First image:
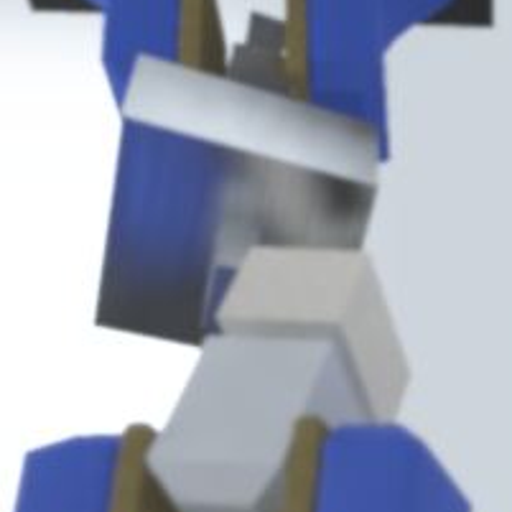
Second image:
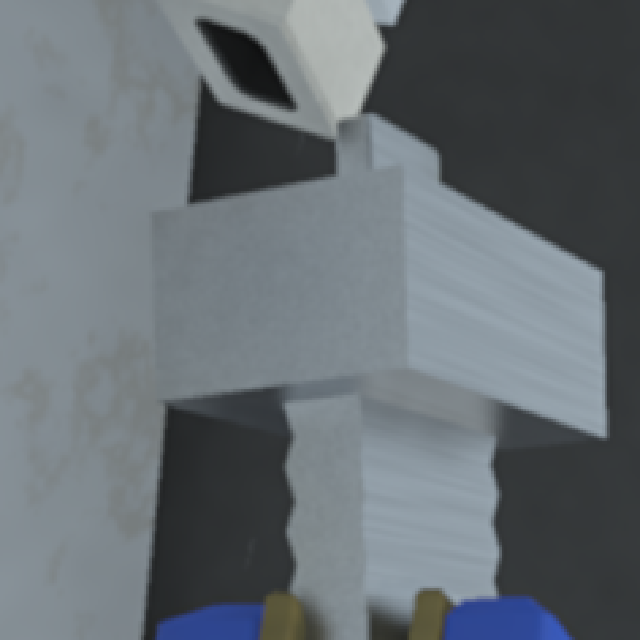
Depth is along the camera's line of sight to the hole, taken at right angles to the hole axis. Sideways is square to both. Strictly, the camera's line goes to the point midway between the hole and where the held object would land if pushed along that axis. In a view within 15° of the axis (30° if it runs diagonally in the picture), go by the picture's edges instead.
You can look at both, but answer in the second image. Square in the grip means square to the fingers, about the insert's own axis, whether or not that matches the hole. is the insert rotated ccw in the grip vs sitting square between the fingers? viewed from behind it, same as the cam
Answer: yes
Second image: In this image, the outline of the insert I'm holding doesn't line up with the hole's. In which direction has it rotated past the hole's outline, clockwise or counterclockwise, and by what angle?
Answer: Counterclockwise, 26°.
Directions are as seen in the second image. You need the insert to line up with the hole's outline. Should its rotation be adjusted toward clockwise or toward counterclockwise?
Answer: It should be adjusted toward clockwise.
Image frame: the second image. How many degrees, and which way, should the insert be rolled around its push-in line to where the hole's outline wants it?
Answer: 26° clockwise.
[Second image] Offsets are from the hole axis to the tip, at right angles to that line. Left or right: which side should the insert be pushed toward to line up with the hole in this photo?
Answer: left
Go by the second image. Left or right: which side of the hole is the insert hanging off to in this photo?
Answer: right
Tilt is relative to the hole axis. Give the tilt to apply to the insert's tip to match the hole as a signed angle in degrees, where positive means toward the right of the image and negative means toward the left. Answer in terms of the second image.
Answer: +20°
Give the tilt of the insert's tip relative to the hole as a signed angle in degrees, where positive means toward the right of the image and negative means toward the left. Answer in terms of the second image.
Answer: -20°
